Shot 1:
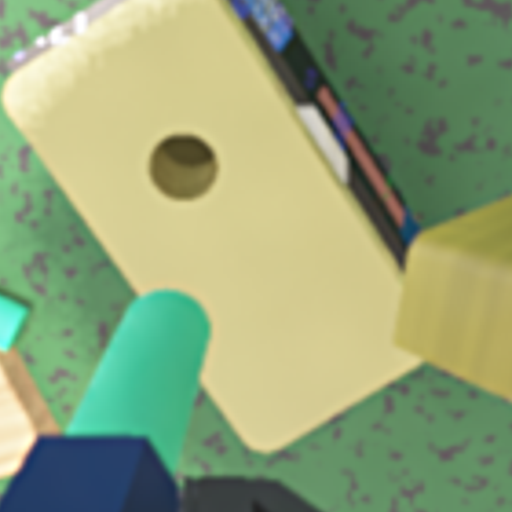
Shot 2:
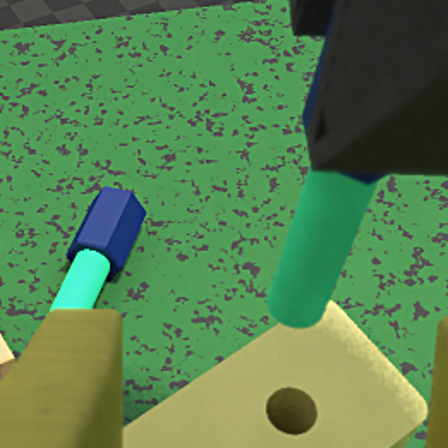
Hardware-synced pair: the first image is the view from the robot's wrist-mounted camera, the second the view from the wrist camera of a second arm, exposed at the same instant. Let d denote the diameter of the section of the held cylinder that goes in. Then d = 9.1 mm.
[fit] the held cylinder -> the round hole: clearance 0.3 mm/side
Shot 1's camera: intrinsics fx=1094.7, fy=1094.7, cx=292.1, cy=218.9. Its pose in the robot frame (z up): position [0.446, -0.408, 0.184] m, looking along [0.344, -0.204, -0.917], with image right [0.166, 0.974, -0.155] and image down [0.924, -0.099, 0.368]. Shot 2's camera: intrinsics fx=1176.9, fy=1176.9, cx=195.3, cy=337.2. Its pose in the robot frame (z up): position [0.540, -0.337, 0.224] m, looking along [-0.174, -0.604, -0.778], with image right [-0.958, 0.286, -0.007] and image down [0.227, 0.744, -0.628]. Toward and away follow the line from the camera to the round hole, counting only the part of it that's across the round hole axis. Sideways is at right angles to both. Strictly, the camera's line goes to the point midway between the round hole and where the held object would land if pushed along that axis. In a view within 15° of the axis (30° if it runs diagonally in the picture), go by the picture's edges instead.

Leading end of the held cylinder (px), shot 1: (167, 330)
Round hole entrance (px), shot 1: (183, 167)
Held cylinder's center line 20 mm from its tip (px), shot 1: (136, 413)
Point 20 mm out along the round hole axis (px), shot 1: (174, 202)
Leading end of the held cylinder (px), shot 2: (295, 303)
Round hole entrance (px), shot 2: (291, 410)
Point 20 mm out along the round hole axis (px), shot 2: (316, 361)
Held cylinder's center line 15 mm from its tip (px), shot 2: (317, 245)
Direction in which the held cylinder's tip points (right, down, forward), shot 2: [-0.13, 0.53, 0.84]
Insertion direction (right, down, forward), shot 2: [-0.14, 0.47, 0.87]
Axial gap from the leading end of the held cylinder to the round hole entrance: 40.9 mm
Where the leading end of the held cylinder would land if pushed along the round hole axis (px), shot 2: (247, 415)
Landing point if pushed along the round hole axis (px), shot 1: (188, 226)
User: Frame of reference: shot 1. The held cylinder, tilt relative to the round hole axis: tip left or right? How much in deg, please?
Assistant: Right, 4 degrees
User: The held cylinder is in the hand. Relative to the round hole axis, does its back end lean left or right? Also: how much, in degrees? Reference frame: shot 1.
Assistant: Left, 4 degrees
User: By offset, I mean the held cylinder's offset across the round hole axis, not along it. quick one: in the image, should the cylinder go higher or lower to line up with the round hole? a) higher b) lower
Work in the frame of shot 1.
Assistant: a
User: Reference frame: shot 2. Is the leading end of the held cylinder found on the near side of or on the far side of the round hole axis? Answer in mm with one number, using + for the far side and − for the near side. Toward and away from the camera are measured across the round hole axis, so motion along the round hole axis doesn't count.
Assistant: -4.7
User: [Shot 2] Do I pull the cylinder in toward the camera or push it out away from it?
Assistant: Push it out away from the camera, 4.7 mm.
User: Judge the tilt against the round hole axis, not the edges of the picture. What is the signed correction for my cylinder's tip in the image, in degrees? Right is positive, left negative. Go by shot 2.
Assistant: -2°
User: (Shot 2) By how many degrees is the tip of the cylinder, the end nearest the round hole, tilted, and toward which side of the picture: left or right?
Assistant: 2° to the right
